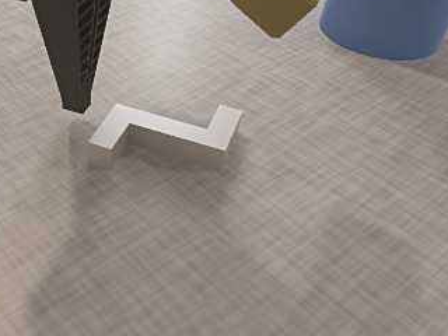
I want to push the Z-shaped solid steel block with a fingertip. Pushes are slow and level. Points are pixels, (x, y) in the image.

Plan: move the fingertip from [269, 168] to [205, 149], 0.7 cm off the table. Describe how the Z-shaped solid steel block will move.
It slides along with almost no turn.

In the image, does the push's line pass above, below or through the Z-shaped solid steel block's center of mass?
Through it

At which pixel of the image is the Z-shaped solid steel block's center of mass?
[166, 136]

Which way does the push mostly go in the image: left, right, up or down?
left
